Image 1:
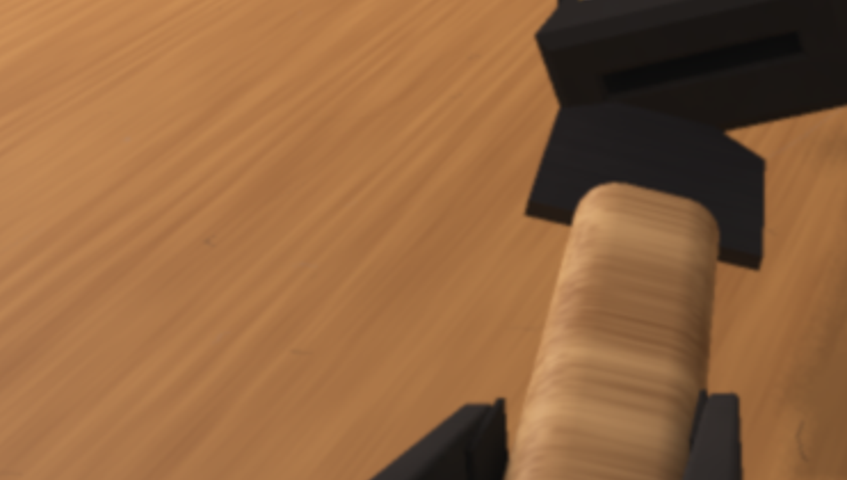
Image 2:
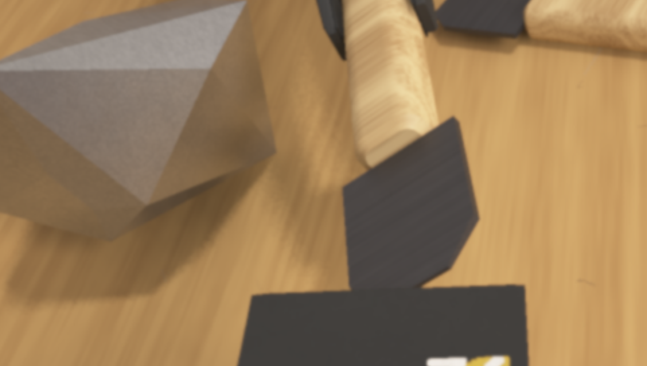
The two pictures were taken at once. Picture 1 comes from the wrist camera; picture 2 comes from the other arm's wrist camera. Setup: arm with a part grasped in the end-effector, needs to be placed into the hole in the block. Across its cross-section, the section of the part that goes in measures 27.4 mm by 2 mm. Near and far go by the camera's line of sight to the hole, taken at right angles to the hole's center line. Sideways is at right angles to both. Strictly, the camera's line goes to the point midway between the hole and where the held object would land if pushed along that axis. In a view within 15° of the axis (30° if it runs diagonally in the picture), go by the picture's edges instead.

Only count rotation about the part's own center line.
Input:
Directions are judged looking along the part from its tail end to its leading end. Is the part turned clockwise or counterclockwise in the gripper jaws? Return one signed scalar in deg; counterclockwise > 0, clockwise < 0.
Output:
-18
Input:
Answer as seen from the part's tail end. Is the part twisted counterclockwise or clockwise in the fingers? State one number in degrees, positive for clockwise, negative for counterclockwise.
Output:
18
